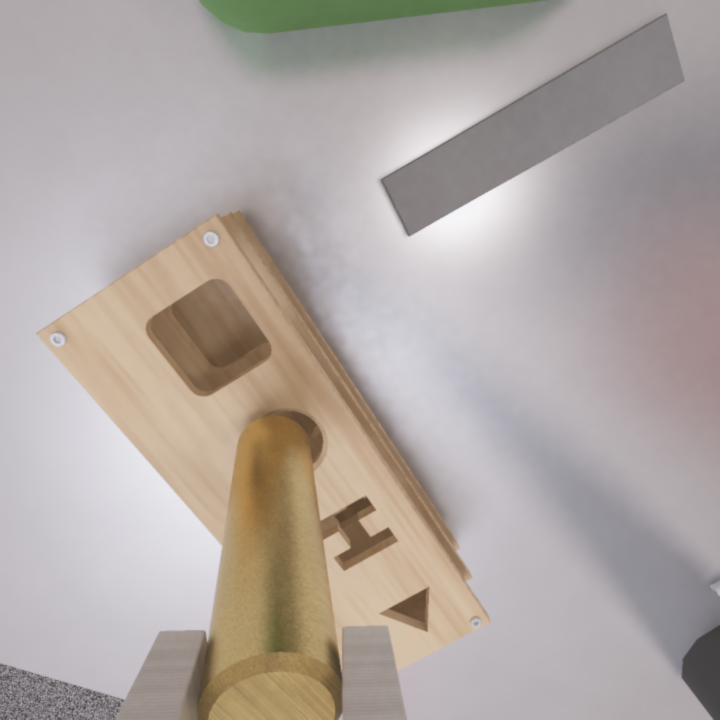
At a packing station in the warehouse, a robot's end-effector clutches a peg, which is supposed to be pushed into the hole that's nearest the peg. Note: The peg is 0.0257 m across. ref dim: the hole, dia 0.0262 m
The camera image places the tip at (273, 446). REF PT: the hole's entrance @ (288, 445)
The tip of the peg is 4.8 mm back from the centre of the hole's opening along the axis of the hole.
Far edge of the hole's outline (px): (283, 475)
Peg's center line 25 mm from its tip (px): (273, 483)
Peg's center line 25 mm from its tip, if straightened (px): (267, 483)
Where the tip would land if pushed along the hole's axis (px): (274, 439)
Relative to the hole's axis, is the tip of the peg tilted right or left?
Left
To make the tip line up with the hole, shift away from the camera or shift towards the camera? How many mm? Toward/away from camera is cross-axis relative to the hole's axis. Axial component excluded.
Away, 1.5 mm
